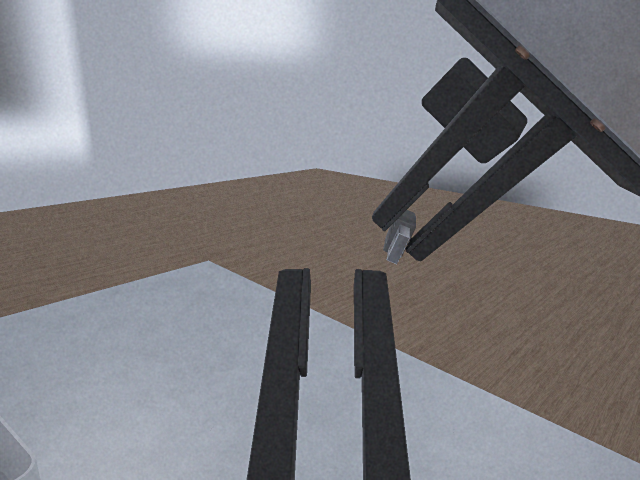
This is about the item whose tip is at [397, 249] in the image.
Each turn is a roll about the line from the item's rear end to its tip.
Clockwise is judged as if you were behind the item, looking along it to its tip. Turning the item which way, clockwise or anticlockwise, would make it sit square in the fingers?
anticlockwise

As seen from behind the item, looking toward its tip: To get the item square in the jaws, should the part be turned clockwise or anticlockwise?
anticlockwise

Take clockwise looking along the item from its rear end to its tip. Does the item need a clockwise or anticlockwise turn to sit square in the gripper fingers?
anticlockwise
